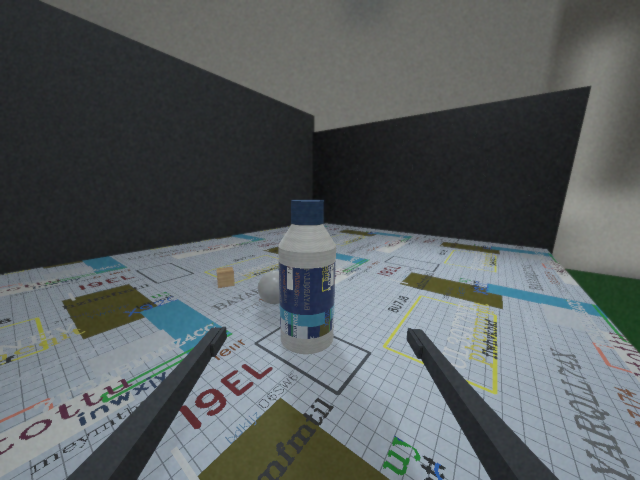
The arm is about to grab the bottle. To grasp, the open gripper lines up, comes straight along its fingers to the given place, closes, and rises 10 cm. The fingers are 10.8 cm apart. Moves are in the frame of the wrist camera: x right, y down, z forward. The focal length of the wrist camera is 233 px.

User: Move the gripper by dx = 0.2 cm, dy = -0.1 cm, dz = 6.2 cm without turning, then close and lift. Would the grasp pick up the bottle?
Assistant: No

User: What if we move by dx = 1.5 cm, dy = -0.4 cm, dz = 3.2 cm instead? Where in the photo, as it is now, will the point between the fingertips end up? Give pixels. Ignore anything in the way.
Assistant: [337, 310]

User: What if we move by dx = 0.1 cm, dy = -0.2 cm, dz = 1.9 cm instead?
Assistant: [318, 318]

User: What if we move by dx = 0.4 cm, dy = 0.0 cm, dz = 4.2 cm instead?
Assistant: [322, 311]

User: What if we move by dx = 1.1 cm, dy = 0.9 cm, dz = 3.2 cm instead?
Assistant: [332, 328]

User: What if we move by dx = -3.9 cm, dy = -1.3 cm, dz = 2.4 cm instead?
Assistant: [262, 300]

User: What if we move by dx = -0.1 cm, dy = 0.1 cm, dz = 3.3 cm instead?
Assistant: [316, 316]

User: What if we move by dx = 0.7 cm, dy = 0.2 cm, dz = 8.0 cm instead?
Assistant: [325, 300]

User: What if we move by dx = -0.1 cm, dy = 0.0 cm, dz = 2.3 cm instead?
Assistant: [316, 319]
